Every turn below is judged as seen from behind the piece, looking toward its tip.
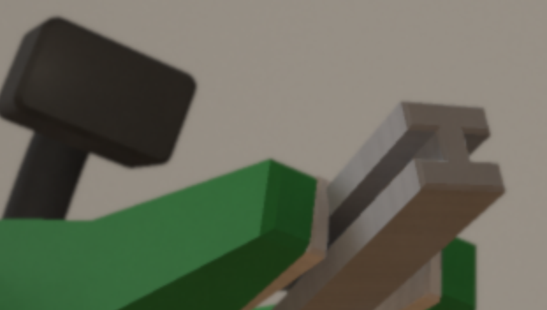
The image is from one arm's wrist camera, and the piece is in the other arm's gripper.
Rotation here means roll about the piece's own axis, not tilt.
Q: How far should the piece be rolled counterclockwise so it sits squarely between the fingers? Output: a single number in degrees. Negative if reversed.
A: 16
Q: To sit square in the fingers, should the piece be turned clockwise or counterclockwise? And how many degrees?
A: counterclockwise, 16°
